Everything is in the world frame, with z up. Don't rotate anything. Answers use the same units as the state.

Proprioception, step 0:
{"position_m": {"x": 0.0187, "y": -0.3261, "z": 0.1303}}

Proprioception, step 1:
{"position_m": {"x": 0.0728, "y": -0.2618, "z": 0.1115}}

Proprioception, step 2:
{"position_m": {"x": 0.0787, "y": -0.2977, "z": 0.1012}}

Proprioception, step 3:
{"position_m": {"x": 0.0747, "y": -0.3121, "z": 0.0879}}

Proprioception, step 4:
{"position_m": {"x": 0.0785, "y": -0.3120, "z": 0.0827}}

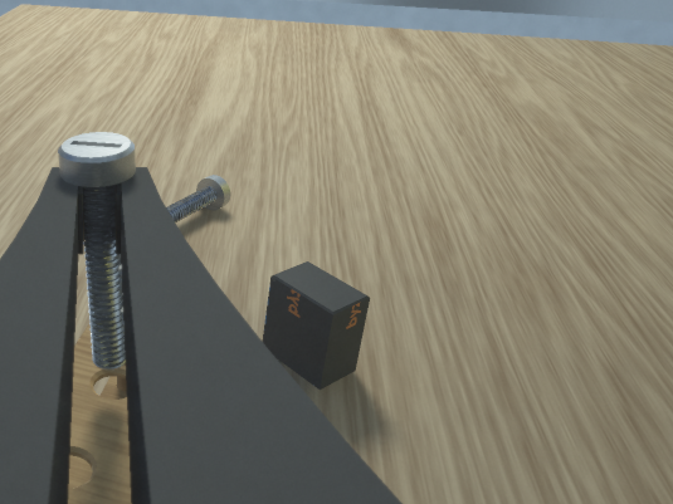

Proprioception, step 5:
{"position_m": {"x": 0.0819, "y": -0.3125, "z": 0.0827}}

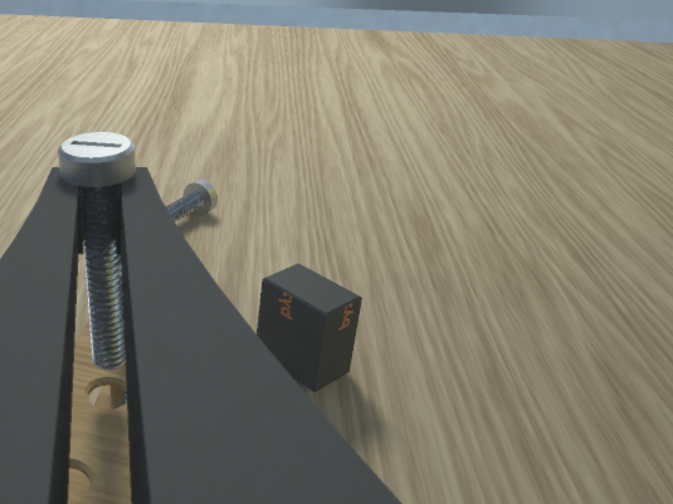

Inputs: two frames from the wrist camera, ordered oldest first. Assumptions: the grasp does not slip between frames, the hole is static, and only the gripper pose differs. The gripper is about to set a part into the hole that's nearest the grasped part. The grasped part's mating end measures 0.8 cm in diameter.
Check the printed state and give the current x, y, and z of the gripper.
{"x": 0.0819, "y": -0.3125, "z": 0.0827}

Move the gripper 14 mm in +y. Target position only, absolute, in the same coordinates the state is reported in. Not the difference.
{"x": 0.0819, "y": -0.2985, "z": 0.0827}

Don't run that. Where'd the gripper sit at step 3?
{"x": 0.0747, "y": -0.3121, "z": 0.0879}
